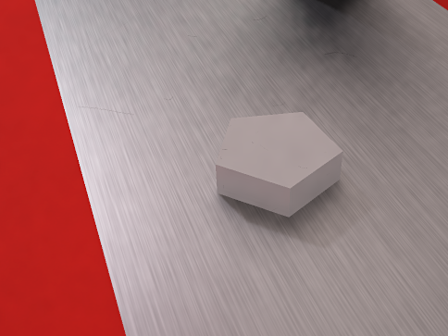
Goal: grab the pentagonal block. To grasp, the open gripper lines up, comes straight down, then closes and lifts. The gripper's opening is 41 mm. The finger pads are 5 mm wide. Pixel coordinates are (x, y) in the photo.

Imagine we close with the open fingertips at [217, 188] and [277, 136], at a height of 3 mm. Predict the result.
A finger hits the pentagonal block on the way in.
